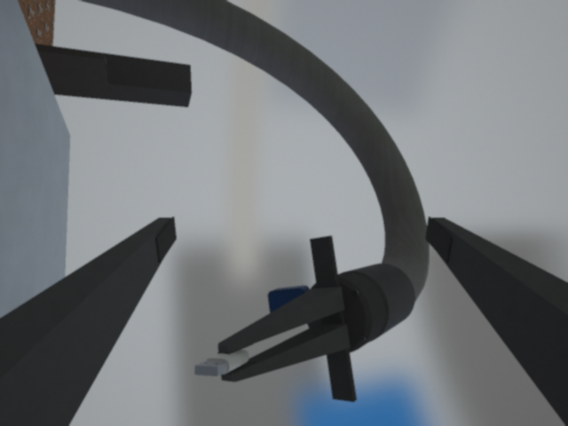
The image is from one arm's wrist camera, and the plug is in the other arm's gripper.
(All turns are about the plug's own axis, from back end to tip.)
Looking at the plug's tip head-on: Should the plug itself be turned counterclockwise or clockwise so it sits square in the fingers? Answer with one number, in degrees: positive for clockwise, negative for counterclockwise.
-6

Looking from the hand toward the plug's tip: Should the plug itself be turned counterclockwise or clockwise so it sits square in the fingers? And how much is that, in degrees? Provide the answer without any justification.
6° clockwise

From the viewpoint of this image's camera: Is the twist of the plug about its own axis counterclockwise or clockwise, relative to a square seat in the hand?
clockwise
